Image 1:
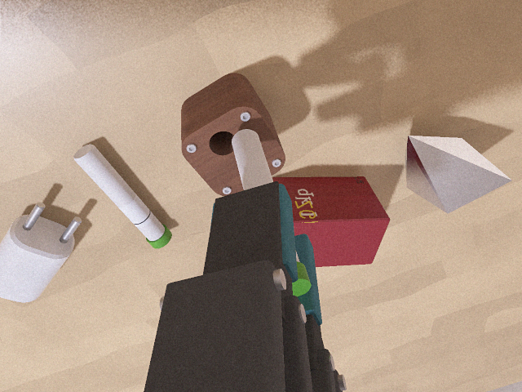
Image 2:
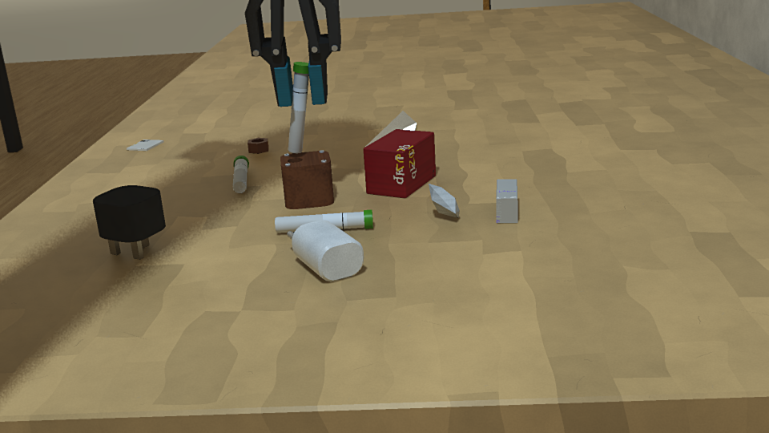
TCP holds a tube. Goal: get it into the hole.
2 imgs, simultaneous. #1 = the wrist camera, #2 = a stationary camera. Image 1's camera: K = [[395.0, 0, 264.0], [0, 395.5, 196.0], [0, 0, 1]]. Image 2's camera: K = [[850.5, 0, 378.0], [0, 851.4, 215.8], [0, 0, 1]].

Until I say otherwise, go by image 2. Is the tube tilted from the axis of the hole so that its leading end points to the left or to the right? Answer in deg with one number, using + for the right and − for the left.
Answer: -10
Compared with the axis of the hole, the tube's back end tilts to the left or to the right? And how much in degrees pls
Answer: right, 10°
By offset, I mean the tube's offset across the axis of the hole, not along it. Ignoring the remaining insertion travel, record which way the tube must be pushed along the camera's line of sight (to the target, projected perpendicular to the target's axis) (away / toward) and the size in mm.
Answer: Toward, 9.9 mm
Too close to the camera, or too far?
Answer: Too far.
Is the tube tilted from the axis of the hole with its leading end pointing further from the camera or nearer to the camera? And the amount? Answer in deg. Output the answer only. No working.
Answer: further, 2°
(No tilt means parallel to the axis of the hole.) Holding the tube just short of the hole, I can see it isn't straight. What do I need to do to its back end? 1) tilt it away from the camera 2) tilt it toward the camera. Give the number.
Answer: 1
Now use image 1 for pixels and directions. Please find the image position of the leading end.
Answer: [244, 138]
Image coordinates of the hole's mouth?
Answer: [223, 143]
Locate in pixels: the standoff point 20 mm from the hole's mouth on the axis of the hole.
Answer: [227, 170]
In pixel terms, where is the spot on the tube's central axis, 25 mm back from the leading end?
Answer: [257, 181]
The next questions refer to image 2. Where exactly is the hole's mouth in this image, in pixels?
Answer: [295, 160]
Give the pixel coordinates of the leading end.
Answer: [295, 151]
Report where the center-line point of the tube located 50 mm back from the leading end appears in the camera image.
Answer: [300, 90]
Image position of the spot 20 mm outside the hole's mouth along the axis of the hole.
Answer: [292, 135]
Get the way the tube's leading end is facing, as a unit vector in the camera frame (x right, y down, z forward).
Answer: [-0.12, 0.92, 0.36]
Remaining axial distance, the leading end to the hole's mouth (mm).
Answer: 4.5 mm
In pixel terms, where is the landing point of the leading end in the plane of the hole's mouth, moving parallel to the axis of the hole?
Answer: [295, 156]
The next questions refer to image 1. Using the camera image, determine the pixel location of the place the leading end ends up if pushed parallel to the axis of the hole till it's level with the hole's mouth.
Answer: [243, 133]
